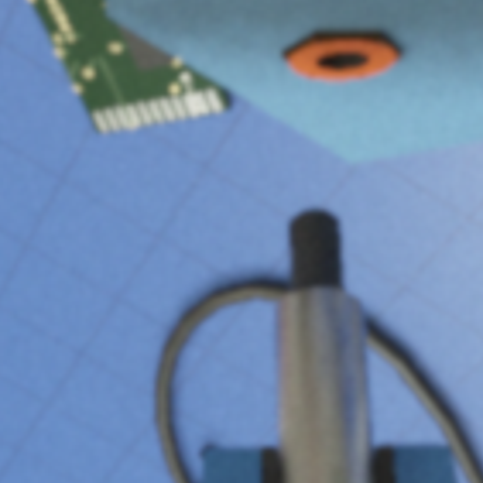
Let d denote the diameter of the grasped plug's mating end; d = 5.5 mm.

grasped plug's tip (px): (314, 218)
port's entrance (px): (342, 61)
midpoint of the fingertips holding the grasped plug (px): (325, 455)
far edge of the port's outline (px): (342, 71)
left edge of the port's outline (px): (314, 62)
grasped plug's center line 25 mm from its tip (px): (325, 441)
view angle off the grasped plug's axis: 56.7°
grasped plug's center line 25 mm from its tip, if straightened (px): (323, 461)
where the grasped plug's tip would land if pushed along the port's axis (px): (308, 58)

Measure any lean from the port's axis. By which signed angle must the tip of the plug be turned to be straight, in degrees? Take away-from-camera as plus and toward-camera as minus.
-19.4°

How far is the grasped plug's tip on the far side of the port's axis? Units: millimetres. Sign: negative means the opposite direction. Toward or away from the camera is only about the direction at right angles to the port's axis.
-1.3

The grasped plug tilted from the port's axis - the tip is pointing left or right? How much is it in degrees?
left, 0.9°
